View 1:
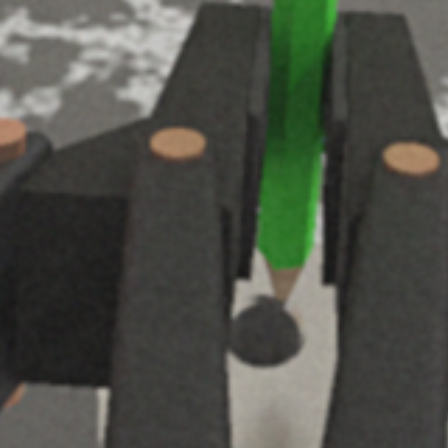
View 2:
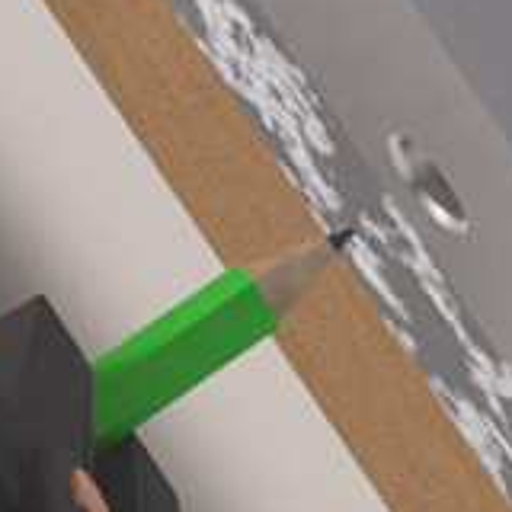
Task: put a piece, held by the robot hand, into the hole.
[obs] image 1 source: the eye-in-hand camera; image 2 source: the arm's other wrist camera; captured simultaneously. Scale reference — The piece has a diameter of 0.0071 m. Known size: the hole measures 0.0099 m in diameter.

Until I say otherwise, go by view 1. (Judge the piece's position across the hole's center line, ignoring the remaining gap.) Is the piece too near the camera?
Yes

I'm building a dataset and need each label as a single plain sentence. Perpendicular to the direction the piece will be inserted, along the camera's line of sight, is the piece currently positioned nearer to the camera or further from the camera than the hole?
It is positioned nearer to the camera.

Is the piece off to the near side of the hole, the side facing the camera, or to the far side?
near

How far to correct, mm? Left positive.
2 mm
